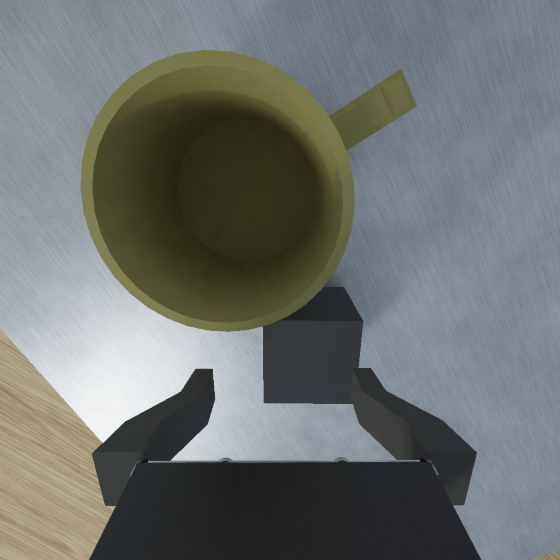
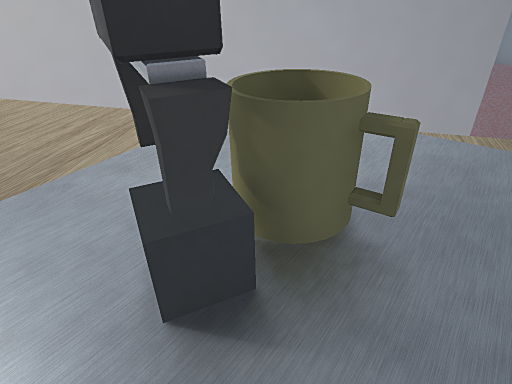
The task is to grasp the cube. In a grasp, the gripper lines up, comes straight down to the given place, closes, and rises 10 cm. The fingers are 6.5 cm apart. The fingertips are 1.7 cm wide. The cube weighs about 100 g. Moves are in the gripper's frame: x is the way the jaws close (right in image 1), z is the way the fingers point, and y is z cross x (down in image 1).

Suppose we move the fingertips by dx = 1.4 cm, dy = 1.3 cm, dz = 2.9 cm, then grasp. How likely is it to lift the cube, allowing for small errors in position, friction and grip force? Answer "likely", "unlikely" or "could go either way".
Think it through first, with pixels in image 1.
Open fingertips: [250, 371] and [364, 370]
Their height above the table: 3.1 cm
Way in: clear.
The fingers overlap it by 1.7 cm from their tips.
Width at the pads: 4.7 cm
Once gripped, the pads press on it head-on.
Weight: about 100 g
Center of mass: [307, 340], 1.9 cm horizontally from the middle of where it's gripped
The pads can hold that.
Answer: likely

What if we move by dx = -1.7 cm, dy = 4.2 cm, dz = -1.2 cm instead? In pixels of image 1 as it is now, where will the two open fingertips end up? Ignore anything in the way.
[180, 474] and [315, 473]
